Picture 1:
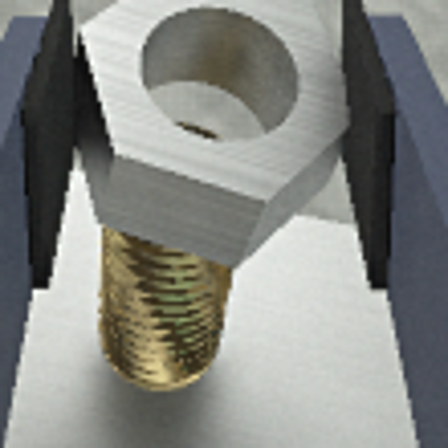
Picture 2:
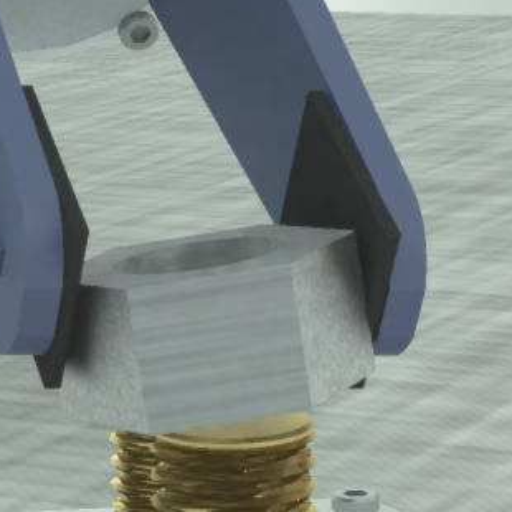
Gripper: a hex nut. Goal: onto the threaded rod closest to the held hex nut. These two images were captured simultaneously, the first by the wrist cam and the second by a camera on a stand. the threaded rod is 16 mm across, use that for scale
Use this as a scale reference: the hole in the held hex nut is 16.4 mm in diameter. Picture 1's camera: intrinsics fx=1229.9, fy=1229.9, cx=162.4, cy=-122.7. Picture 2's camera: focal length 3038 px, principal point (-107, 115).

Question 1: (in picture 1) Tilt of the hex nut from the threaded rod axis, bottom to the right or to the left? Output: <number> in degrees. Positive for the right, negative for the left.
-7

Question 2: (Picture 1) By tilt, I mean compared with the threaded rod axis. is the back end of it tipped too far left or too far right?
right

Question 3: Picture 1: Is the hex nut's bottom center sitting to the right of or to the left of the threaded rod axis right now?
Right

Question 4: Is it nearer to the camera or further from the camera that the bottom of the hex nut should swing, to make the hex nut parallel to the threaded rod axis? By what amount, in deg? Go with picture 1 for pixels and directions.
Nearer, 3 degrees

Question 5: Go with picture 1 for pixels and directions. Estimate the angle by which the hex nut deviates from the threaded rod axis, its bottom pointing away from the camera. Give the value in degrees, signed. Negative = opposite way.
3

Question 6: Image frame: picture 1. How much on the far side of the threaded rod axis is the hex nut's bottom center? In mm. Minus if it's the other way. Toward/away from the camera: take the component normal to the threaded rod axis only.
2.4
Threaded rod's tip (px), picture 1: (176, 176)
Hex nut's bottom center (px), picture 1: (195, 144)
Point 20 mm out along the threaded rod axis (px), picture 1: (189, 56)
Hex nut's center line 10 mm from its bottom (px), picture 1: (212, 91)
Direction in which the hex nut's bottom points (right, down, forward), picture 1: [-0.17, 0.69, 0.70]
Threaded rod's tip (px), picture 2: (231, 419)
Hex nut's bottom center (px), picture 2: (220, 396)
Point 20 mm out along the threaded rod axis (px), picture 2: (226, 212)
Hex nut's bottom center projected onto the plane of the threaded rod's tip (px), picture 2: (220, 426)
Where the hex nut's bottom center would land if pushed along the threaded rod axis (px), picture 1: (193, 160)

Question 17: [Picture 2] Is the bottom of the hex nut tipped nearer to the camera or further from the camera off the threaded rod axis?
Nearer

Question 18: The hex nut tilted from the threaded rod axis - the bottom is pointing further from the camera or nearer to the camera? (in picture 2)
Nearer
